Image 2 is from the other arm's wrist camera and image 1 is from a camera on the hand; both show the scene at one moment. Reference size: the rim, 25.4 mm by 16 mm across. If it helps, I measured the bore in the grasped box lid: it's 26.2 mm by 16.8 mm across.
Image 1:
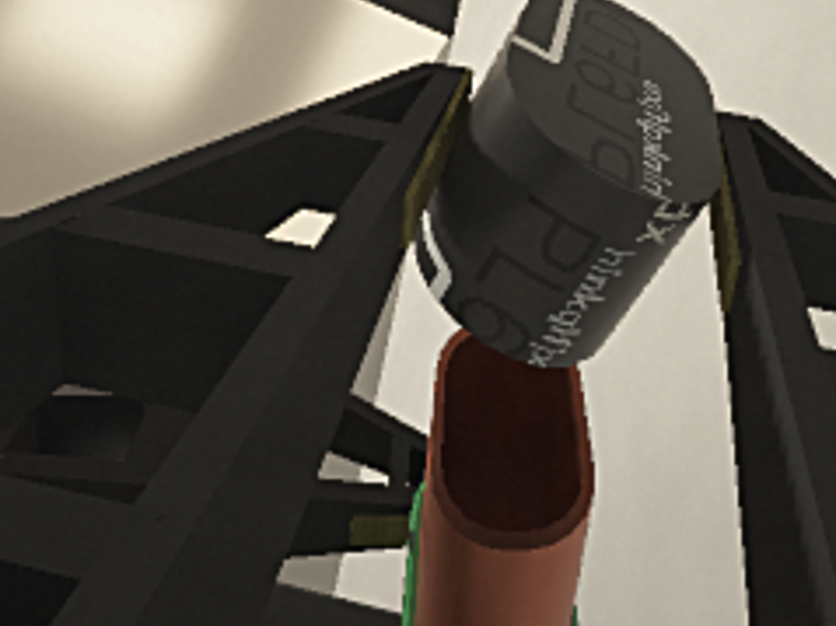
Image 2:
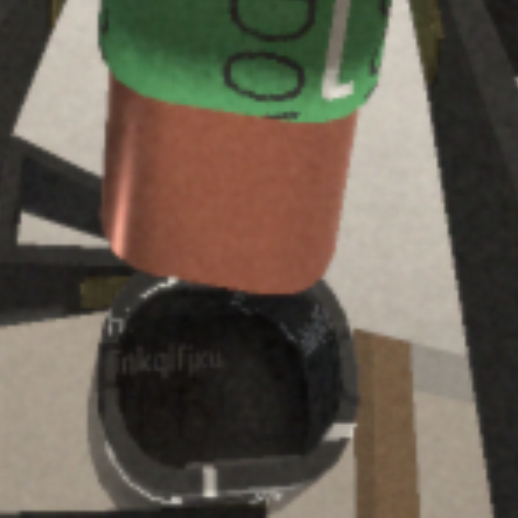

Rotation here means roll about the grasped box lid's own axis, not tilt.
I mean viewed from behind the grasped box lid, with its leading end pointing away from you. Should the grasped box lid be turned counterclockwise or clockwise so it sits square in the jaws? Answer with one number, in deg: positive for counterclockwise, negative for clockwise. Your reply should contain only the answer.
0
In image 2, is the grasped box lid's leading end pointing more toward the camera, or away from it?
toward
